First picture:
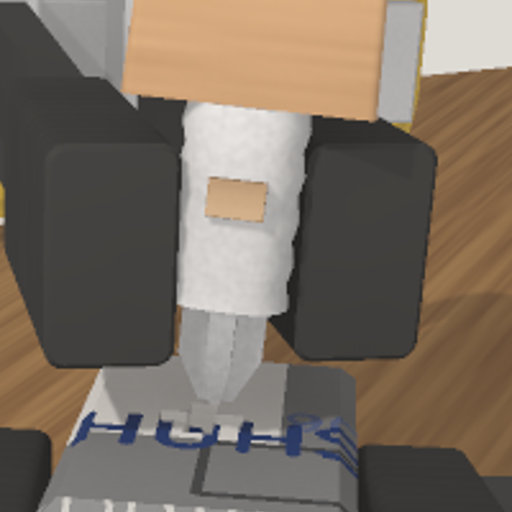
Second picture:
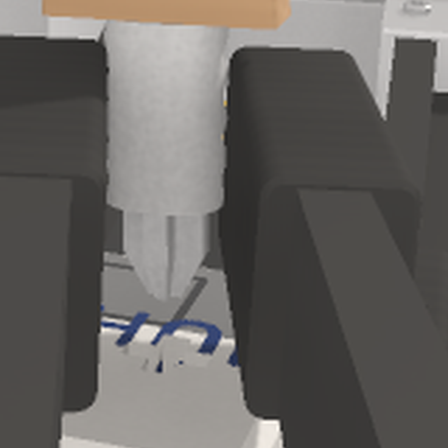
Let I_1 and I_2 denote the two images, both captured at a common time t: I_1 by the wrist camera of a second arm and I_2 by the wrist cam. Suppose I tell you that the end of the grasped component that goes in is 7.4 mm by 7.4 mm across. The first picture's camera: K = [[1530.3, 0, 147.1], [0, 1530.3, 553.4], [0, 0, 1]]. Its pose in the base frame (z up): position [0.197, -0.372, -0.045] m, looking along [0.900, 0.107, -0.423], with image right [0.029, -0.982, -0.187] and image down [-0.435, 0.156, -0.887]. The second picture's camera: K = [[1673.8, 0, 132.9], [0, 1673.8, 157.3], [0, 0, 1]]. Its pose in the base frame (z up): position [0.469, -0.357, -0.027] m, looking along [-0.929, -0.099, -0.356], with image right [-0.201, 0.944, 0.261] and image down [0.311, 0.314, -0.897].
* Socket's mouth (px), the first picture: [201, 418]
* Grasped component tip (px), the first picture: [215, 398]
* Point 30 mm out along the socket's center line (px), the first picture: [217, 91]
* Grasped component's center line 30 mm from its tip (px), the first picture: [255, 55]
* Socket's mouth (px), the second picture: [166, 354]
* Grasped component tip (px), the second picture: [166, 293]
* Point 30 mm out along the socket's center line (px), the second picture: [185, 31]
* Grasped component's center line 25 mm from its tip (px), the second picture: [166, 29]
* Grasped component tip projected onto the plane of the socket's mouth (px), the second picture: [164, 331]
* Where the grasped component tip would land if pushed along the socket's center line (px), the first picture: [213, 436]
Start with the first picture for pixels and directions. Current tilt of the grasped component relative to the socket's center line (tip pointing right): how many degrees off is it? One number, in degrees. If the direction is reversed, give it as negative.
-3
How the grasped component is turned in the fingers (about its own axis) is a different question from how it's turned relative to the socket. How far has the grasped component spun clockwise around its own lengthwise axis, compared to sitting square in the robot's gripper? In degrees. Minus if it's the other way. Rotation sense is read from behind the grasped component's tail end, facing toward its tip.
17
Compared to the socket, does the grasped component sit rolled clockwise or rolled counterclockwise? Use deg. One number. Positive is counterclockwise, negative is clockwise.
0
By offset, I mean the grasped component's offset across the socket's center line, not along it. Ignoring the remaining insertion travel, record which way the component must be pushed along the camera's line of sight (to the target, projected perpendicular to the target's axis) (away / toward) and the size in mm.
Away, 5 mm
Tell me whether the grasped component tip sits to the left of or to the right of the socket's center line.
Right
